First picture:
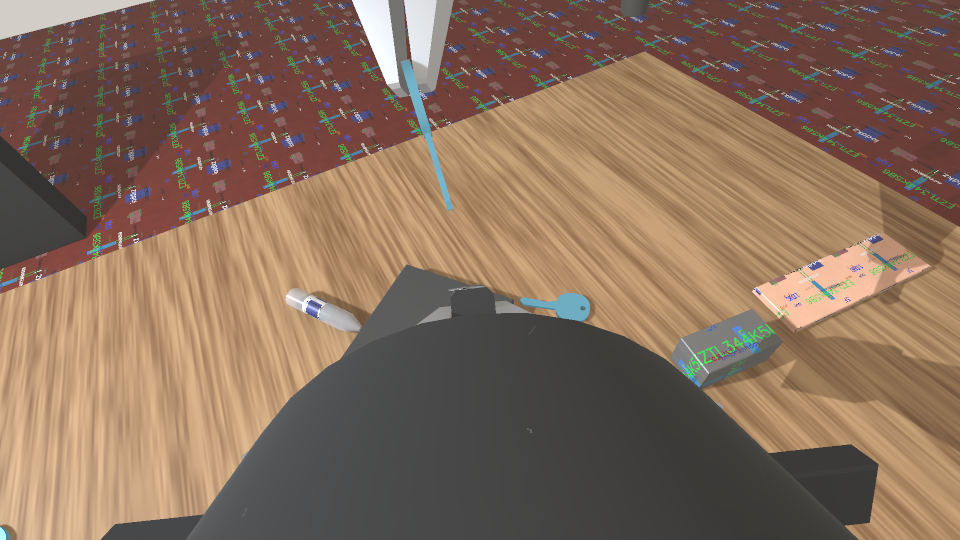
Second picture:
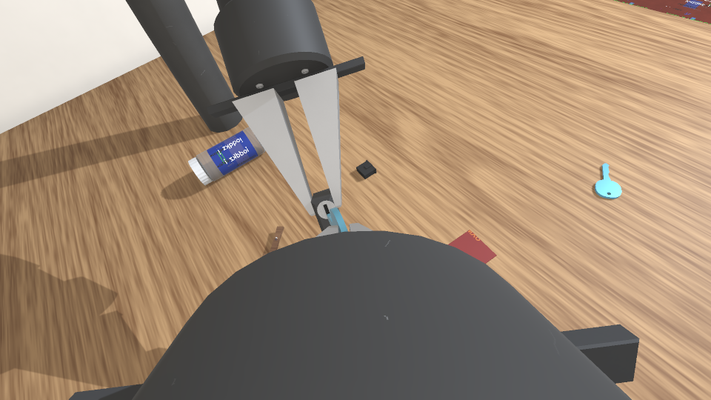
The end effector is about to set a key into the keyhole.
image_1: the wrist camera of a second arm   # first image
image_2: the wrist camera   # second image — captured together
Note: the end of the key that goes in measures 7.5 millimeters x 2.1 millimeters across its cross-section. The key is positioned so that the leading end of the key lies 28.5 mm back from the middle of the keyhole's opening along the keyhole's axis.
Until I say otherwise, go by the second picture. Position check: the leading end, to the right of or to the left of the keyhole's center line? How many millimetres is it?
2.4 mm right

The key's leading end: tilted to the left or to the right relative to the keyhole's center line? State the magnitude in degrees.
10.1 degrees left

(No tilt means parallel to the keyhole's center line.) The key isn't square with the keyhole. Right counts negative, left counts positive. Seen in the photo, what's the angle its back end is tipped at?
-10.1°

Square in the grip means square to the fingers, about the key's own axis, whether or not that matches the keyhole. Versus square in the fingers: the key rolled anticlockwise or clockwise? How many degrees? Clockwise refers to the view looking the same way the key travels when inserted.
12.5 degrees anticlockwise

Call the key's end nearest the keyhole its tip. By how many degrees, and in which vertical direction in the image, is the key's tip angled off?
4.9° down

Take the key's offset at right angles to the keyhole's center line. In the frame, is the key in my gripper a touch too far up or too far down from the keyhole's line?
up

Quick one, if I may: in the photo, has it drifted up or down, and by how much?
Up, 2.1 mm
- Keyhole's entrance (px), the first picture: (466, 288)
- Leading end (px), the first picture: (450, 210)
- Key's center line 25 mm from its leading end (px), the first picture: (430, 142)
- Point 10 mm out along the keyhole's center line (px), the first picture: (463, 260)
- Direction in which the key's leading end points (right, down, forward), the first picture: [0.29, 0.96, 0.05]
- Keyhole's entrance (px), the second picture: (326, 209)
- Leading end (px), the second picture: (329, 217)
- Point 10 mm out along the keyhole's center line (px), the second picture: (326, 213)
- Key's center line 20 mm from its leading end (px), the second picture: (334, 224)
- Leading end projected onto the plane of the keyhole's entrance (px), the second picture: (330, 206)
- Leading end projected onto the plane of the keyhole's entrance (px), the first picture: (458, 289)
